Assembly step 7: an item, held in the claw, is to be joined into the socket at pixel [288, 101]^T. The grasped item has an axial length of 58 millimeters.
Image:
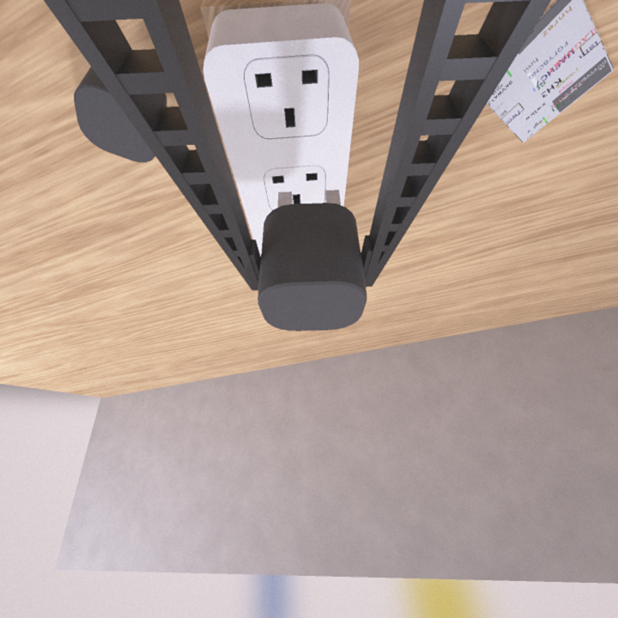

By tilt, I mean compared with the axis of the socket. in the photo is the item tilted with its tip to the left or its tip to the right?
right
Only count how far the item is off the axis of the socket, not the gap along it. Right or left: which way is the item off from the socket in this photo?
It's off to the right.
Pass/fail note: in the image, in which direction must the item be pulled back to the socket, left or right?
Left
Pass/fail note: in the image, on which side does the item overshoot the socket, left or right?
Right
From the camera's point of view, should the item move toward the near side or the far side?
Toward the near side.
